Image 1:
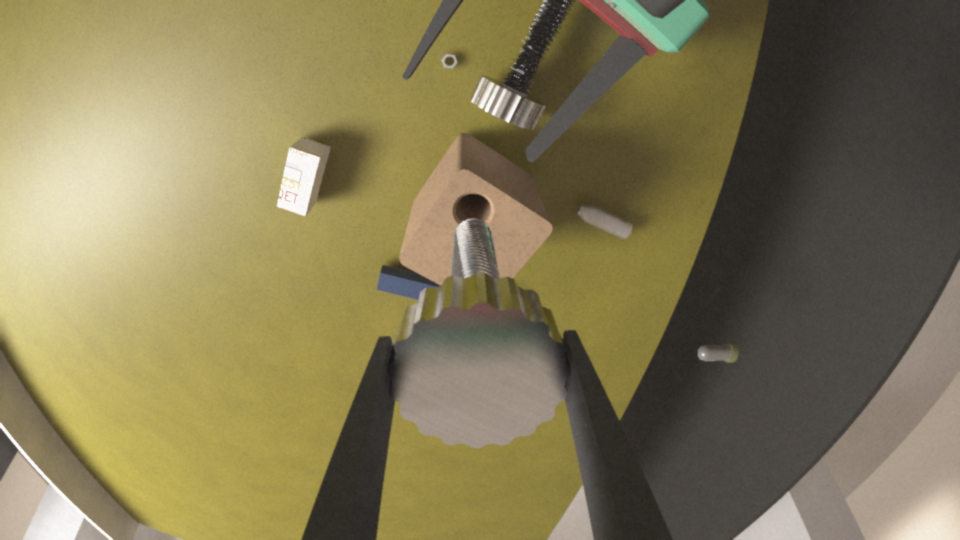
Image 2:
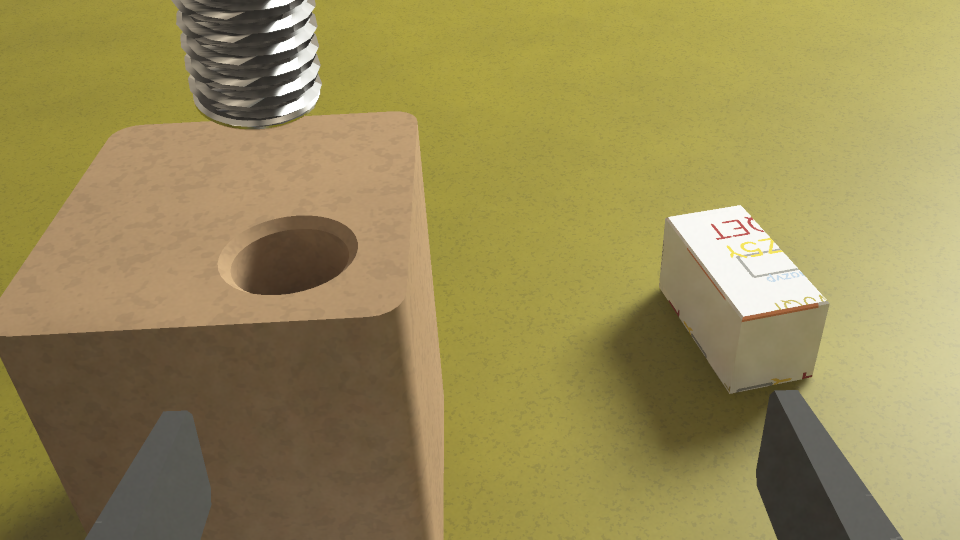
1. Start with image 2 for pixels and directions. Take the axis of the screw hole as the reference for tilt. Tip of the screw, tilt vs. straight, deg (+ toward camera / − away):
-9.0°
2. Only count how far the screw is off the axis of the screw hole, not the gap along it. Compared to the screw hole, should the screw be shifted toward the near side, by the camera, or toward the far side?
Toward the near side, 1.0 mm.
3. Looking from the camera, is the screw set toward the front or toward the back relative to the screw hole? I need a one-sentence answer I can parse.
It is set toward the back.
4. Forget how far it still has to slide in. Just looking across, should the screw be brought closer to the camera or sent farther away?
closer
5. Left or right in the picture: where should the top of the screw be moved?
Left
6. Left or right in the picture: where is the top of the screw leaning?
Right
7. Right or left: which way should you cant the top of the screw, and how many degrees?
Left, 3.6 degrees
